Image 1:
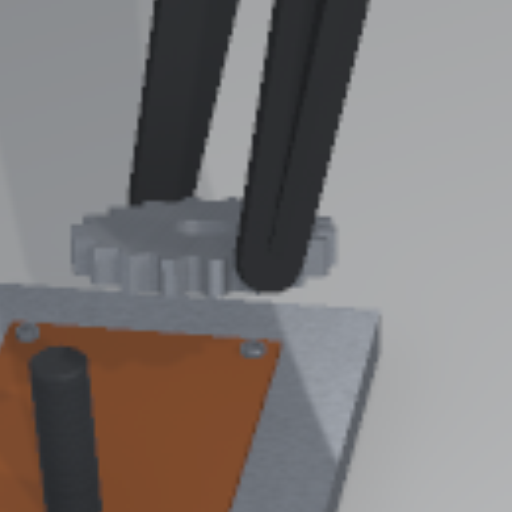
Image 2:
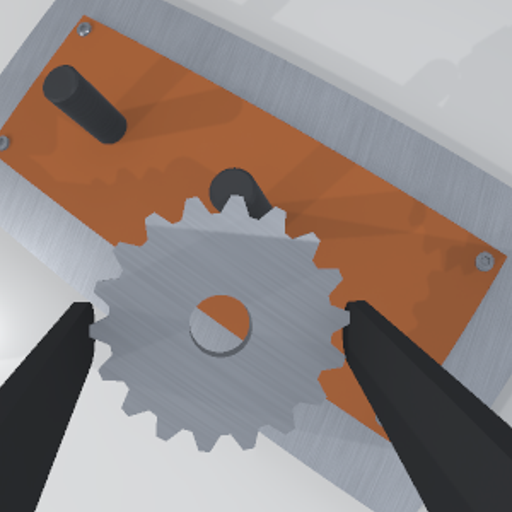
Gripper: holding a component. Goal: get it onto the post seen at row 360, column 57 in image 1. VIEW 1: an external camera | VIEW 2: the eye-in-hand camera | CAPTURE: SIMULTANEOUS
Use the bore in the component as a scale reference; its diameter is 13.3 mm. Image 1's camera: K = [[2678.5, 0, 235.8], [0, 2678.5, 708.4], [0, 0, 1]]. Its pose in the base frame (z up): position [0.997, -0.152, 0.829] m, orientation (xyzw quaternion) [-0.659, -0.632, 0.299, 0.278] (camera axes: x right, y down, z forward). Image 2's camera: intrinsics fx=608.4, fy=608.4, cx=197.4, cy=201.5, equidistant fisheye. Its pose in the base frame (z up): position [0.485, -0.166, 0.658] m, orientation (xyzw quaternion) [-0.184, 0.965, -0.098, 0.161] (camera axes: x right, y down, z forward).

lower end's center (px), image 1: (203, 263)
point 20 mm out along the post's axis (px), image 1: (49, 278)
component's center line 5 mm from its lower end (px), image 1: (203, 240)
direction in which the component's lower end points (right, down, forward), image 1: [0.01, 0.92, 0.40]
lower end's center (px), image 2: (219, 322)
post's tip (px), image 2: (231, 190)
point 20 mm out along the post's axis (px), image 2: (211, 166)
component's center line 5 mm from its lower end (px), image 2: (220, 325)
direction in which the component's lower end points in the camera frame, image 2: [0.00, 0.10, 0.99]
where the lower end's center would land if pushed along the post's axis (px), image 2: (232, 326)
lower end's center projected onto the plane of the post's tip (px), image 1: (207, 316)

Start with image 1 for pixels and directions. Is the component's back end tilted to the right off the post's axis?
yes

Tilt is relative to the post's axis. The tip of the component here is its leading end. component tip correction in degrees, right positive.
3

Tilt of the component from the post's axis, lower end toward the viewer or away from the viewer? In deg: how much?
18 degrees toward

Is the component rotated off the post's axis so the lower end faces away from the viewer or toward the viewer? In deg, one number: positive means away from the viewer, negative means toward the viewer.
-18

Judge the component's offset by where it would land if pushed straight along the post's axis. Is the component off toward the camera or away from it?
away

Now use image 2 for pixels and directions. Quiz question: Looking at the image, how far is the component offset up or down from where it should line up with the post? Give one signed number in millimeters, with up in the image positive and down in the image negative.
-34.1 mm

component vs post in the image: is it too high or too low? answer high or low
low
